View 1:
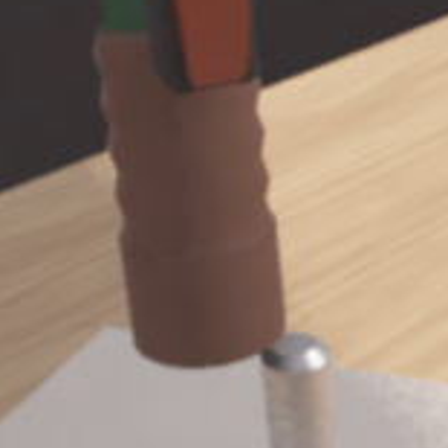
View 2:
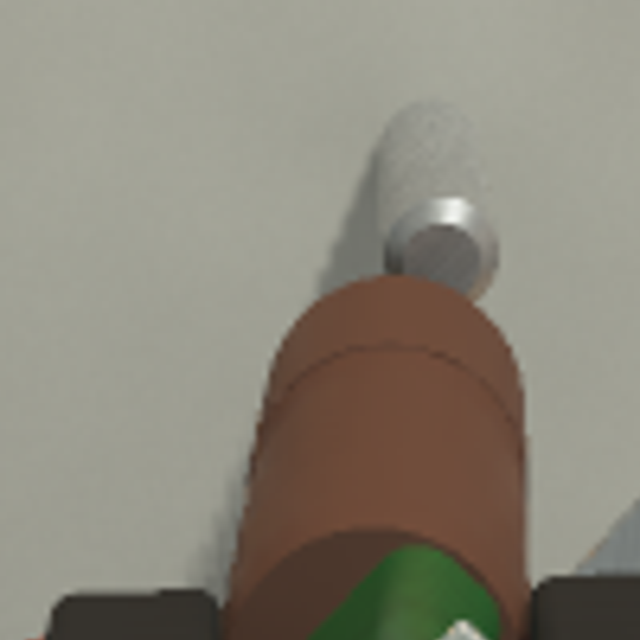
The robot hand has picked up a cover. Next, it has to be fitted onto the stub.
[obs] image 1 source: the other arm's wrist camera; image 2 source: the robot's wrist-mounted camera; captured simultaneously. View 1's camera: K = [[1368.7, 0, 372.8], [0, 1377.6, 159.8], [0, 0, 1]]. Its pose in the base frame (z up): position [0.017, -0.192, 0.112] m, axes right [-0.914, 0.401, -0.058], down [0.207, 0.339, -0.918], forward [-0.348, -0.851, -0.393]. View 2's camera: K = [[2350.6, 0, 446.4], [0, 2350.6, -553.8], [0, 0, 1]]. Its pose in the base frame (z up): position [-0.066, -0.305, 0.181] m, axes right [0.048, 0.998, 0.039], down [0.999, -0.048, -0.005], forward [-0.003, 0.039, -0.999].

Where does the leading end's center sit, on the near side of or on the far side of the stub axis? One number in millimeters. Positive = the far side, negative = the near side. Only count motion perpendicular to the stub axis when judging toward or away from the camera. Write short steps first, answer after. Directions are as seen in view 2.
View 2: leading end at (394, 403), stub at (442, 261)
View 1: leading end at (210, 332), stub at (294, 343)
Let g be the gap along the axis, d the offset away from view 2's camera, and s the offset to the right in view 2
s ≈ -3.3 mm
In view 2 it looks 7.3 mm out along the axis: 0.32 g + 0.95 d + 0.03 s = 7.3
In view 1 it looks 1.9 mm out along the axis: 0.86 g - 0.17 d - 0.48 s = 1.9
Solving: g = 1.8 mm, d = 7.2 mm
Answer: +7.2

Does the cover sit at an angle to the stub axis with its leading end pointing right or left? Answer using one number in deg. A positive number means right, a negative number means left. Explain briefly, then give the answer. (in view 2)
Leading end at (394, 403)
20 mm back along its center line: (381, 564)
If it were straight, that would be at (401, 566)
The difference has a component of 19.5 px left
At about 20.39 px/mm, that's 19.5 / 20.39 = 1.0 mm
Its rear end leans asin(1.0 / 20) = 3° that way, so its leading end points right
Answer: +3

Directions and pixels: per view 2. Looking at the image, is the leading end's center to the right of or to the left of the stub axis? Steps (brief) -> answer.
Leading end at (394, 403), stub at (442, 261)
Gap along the axis ≈ 1.7 mm
Pushed straight on, it lands at (394, 391)
Its miss has a component of 56.9 px left
Scale that way ≈ 17.14 px/mm
Offset = 56.9 / 17.14 = 3.3 mm
Answer: Left

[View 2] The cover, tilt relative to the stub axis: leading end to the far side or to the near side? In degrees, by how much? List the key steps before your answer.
Leading end at (394, 403)
20 mm back along its center line: (381, 564)
If it were straight, that would be at (401, 566)
The difference has a component of 4.3 px to the near side
At about 20.38 px/mm, that's 4.3 / 20.38 = 0.2 mm
Its rear end leans asin(0.2 / 20) = 1° that way, so its leading end points to the far side
Answer: Far side, 1°
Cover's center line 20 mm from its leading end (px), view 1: (186, 137)
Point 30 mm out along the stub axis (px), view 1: (267, 49)
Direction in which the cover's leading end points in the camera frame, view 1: [0.07, 0.93, 0.35]
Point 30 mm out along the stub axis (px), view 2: (466, 486)
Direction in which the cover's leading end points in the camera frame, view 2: [0.01, 0.01, 1.00]
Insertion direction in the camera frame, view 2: [-0.04, 0.01, 1.00]
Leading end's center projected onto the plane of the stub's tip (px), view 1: (212, 348)
